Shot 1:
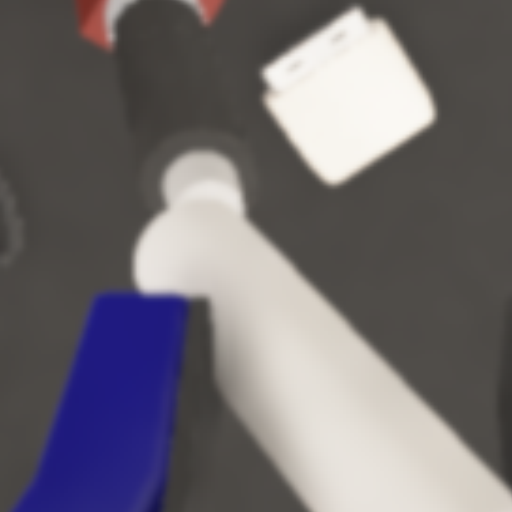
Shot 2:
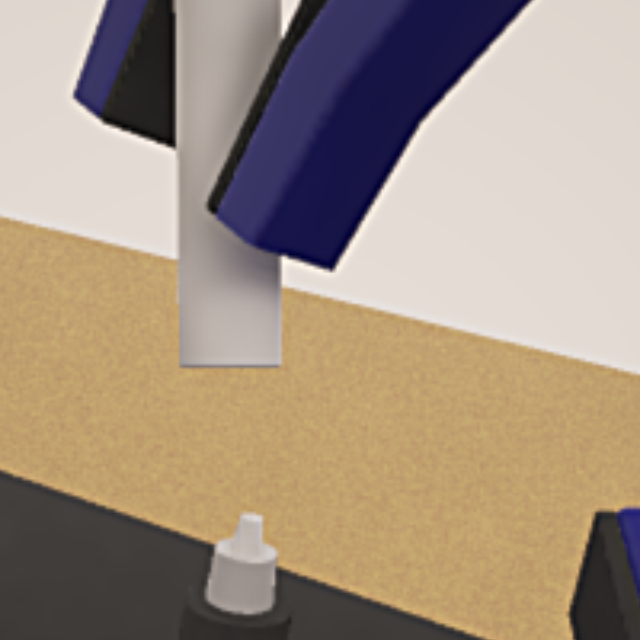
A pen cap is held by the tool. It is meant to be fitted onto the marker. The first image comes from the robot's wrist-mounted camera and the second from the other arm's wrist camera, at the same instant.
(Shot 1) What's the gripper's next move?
Swing the pen cap's back end 16° left and 4° to the near side, pivoting on its leading end. Shift the pen cap 3.1 mm right and 11.9 mm to the far side. Then push it straight on.
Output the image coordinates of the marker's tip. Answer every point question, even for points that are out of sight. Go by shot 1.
[213, 231]
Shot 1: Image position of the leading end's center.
[192, 253]
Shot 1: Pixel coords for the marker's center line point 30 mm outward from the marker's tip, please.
[249, 358]
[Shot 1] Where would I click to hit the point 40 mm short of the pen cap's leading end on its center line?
[372, 461]
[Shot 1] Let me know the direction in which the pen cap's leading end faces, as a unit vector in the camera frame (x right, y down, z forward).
[-0.49, -0.50, 0.71]
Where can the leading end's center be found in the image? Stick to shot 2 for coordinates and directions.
[230, 367]
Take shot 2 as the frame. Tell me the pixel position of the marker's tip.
[251, 517]
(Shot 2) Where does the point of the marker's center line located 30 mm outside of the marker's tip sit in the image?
[281, 319]
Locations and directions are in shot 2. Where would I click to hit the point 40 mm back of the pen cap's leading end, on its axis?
[228, 57]
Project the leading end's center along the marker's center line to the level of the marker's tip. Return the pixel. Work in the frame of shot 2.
[206, 537]
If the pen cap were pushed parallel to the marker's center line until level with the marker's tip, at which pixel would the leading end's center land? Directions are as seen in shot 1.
[168, 157]
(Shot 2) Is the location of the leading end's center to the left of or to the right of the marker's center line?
left
